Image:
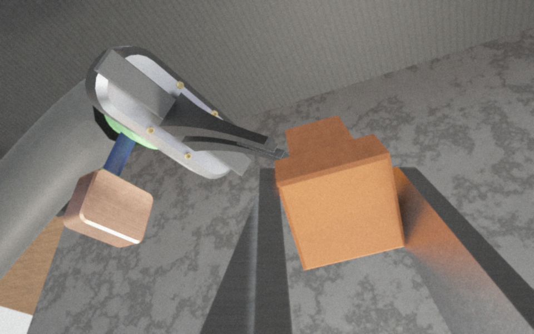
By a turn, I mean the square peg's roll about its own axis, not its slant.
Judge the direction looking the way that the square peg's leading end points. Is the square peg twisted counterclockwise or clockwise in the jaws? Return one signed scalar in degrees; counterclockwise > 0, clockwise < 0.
16.4
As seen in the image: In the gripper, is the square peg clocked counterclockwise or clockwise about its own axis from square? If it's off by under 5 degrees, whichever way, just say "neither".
counterclockwise
